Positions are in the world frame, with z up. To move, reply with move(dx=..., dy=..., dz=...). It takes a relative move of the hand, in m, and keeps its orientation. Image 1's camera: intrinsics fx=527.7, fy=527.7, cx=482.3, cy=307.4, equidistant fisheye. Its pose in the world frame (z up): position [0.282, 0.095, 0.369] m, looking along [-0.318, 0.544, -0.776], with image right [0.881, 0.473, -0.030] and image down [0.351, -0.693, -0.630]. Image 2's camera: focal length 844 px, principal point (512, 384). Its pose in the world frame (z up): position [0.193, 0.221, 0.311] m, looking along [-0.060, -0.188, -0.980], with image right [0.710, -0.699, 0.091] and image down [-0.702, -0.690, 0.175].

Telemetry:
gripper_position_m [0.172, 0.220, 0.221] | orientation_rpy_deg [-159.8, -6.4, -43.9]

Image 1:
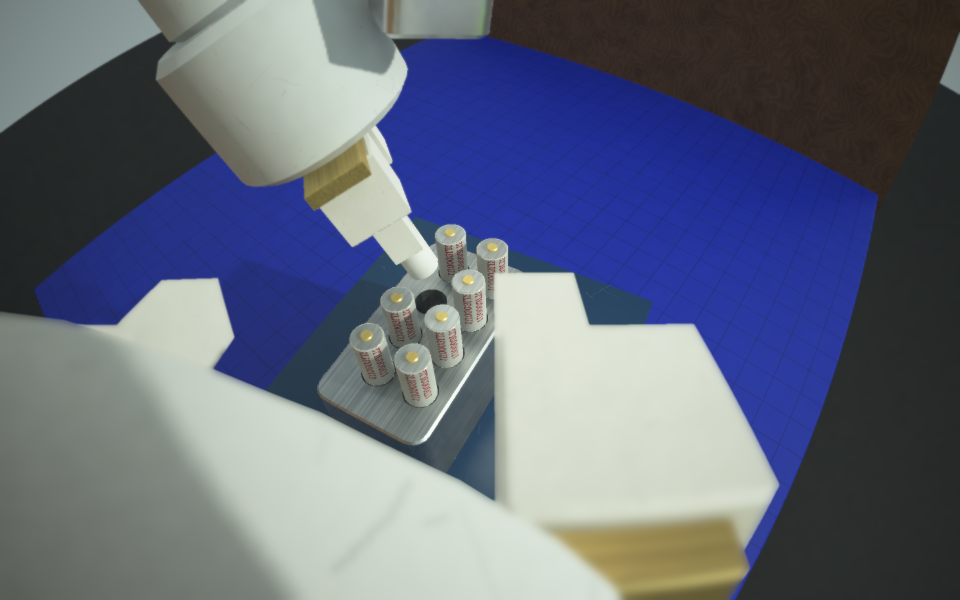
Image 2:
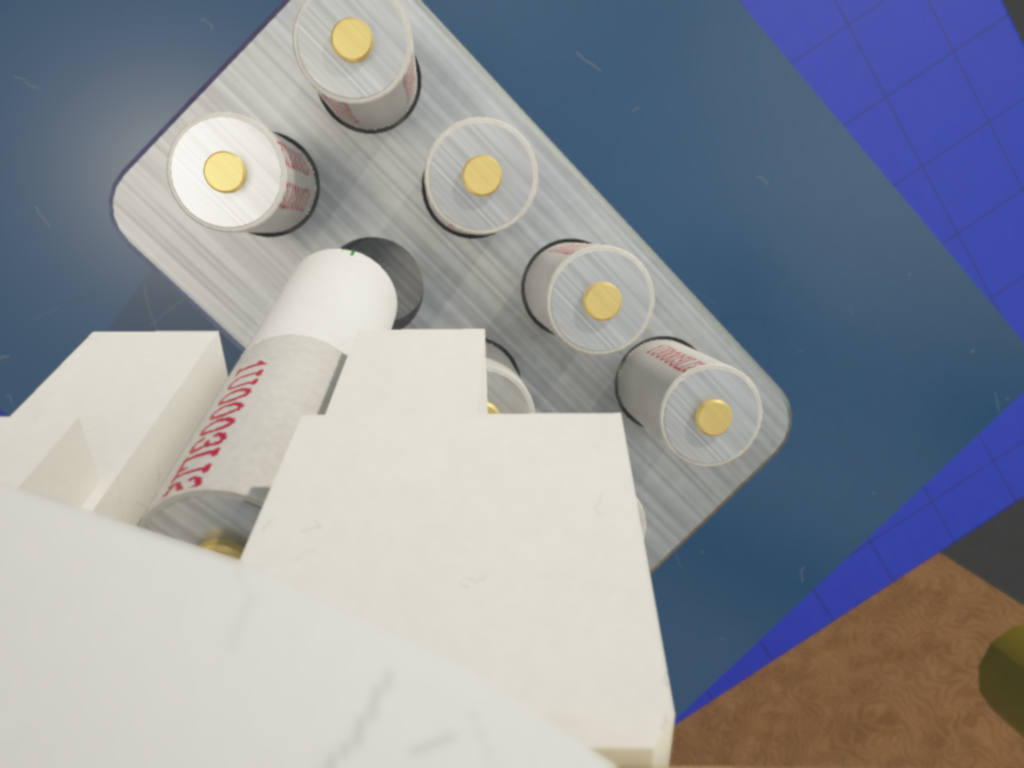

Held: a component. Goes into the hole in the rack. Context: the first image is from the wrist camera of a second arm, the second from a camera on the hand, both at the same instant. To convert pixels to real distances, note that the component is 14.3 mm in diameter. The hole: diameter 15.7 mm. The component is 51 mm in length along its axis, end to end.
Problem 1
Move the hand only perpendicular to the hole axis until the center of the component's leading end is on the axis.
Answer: move(dx=0.002, dy=-0.002, dz=0.000)
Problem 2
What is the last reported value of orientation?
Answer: [-159.8, -6.4, -43.9]
